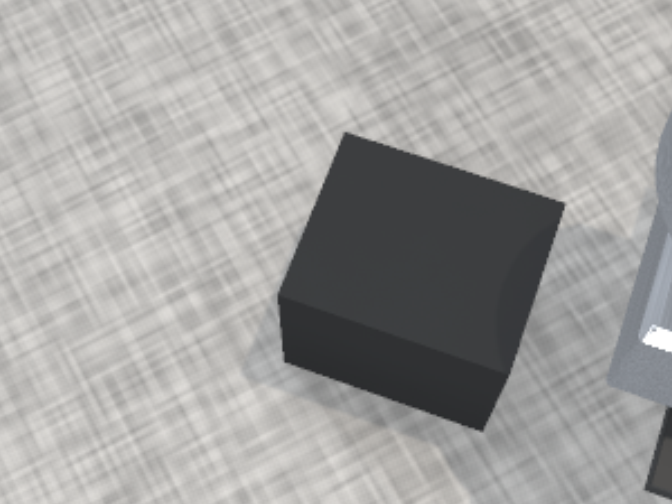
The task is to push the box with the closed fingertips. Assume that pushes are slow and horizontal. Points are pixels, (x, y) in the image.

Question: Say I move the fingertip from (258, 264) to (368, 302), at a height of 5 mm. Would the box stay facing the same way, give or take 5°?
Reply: Yes
